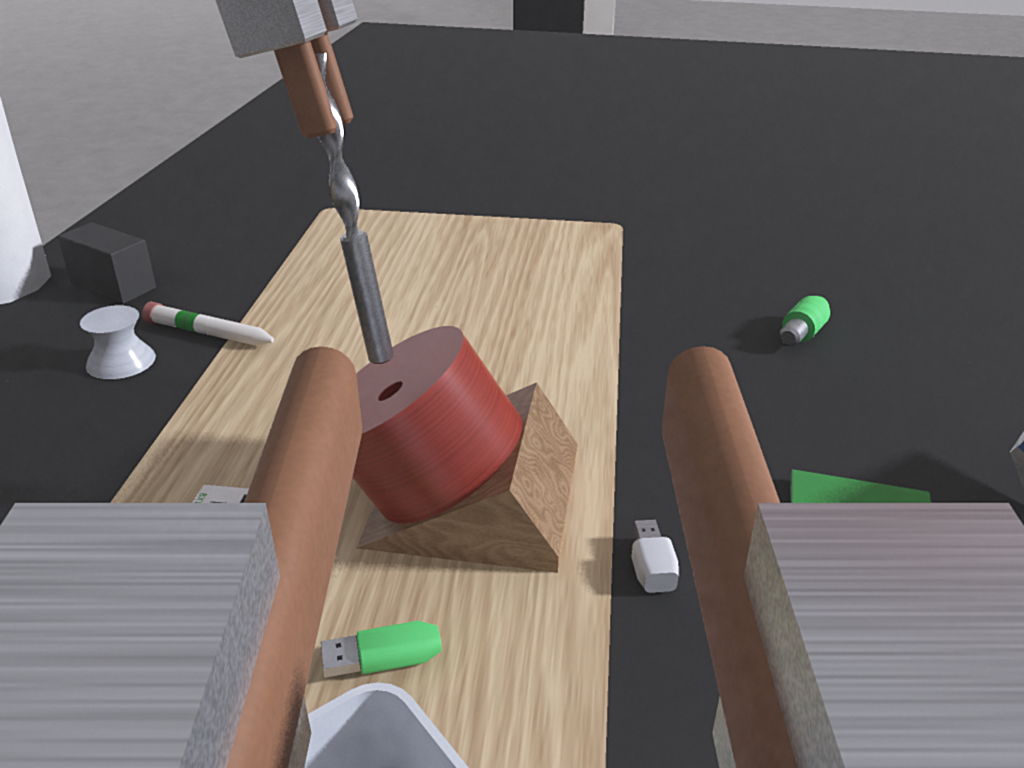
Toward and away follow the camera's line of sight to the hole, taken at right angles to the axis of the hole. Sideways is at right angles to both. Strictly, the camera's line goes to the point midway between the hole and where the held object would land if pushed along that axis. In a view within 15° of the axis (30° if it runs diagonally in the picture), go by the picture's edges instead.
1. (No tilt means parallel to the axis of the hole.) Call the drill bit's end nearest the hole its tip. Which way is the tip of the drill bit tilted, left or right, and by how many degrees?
Left, 22 degrees
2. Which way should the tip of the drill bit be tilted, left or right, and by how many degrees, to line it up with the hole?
Right, 22 degrees
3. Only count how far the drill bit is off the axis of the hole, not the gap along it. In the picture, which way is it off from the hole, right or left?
right
